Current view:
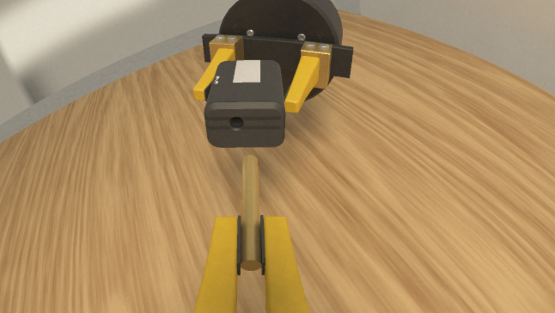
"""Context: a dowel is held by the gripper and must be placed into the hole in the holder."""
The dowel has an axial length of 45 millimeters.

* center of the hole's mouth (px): (236, 123)
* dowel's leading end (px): (250, 160)
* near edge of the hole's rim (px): (236, 117)
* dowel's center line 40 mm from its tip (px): (250, 250)
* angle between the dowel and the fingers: 0°
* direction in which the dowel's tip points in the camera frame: [0.01, -0.61, 0.79]
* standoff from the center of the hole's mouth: 18.9 mm
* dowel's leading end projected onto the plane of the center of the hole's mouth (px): (251, 131)
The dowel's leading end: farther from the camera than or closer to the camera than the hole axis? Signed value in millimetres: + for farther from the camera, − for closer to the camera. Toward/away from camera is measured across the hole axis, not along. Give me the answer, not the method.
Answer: +3.2
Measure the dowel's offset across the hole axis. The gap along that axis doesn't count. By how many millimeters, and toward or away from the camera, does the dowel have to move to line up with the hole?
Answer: 3.2 mm toward the camera.
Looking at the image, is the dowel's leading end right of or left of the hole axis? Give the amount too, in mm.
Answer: right, 6.7 mm
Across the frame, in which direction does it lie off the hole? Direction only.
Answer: right
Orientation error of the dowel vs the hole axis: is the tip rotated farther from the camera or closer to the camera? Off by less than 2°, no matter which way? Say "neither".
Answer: farther
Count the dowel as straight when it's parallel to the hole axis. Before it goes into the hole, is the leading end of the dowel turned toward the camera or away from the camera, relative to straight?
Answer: away
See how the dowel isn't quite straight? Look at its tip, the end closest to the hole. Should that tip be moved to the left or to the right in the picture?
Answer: Right
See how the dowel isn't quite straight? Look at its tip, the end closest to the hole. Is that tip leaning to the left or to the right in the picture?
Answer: Left
